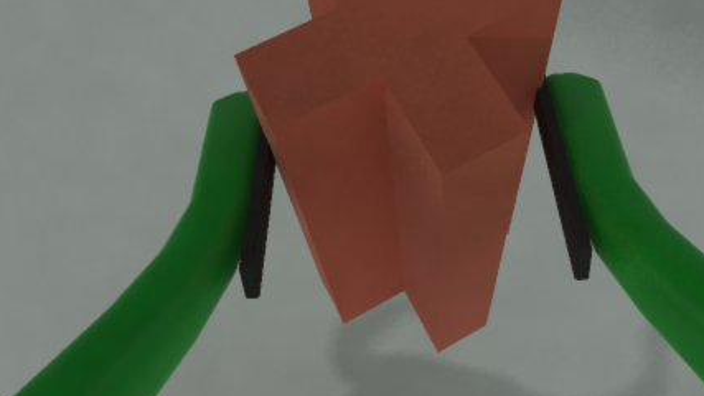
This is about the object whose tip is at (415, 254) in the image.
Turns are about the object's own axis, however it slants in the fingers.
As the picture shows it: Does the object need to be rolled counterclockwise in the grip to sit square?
no
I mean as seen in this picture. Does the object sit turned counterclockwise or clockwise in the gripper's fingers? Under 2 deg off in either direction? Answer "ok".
counterclockwise
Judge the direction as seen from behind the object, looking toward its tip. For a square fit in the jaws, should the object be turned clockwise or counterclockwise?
clockwise
